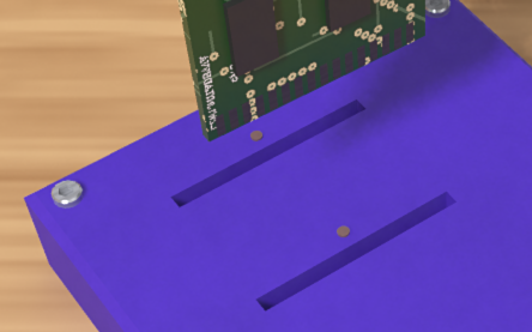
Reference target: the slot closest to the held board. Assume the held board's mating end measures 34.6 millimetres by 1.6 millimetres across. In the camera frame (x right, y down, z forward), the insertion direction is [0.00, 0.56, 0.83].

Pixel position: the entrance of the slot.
(358, 249)
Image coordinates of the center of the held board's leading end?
(317, 85)
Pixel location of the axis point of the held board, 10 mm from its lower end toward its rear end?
(312, 29)
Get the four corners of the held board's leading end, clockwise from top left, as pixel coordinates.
(203, 135), (418, 30), (425, 36), (209, 143)
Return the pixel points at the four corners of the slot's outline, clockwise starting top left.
(255, 299), (446, 191), (456, 201), (265, 311)
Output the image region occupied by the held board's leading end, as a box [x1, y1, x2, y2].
[203, 30, 425, 143]
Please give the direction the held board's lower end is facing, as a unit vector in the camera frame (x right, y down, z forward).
[-0.02, 0.56, 0.83]
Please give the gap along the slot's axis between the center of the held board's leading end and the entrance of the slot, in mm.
33.4
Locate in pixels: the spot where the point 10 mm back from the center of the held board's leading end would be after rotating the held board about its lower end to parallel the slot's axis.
(311, 29)
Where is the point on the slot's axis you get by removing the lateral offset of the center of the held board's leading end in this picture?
(344, 93)
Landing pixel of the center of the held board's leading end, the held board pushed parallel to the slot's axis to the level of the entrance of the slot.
(334, 241)
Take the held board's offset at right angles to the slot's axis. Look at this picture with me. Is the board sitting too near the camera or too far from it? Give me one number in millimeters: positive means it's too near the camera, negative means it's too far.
-2.1 mm
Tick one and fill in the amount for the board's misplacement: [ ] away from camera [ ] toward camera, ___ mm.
Away from camera, 2.1 mm
